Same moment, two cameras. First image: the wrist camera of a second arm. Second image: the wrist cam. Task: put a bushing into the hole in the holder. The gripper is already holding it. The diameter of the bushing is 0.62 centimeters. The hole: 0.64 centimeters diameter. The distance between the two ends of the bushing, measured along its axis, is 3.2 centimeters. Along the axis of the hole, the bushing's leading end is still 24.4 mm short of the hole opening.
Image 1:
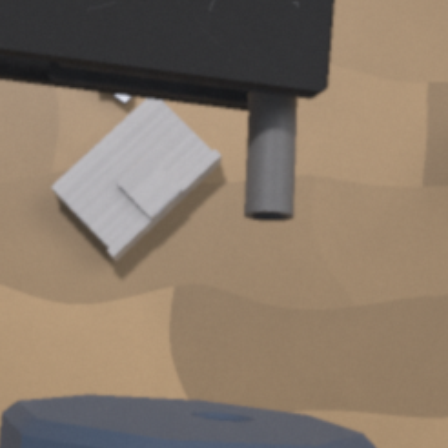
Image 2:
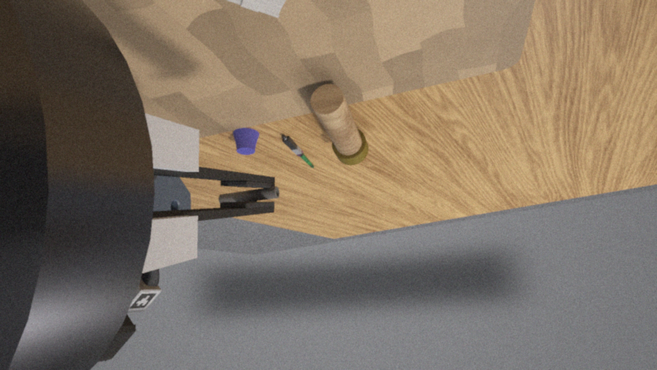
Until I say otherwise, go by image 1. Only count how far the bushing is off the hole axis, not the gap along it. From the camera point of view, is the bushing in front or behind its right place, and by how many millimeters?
Behind, 5.1 mm

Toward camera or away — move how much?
5.1 mm toward the camera.

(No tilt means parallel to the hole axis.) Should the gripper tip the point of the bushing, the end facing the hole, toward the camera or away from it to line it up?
Away from it

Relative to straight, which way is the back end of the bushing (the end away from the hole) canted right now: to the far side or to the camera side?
Far side

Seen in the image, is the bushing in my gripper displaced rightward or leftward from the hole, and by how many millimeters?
Rightward, 3.7 mm

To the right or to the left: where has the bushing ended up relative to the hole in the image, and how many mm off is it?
To the right, 3.7 mm

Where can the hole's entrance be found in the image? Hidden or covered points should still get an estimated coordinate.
x=222, y=416

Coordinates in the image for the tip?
x=268, y=216

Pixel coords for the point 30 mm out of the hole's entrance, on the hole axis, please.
x=242, y=164

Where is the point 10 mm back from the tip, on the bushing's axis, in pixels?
x=271, y=138

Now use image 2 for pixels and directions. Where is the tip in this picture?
x=221, y=200

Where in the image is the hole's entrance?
x=175, y=206

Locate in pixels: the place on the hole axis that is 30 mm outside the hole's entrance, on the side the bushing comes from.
x=226, y=207

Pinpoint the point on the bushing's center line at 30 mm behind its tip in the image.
x=274, y=192

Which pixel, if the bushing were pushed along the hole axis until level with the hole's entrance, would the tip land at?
x=181, y=199

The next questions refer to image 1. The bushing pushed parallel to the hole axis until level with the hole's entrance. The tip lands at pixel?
x=253, y=414
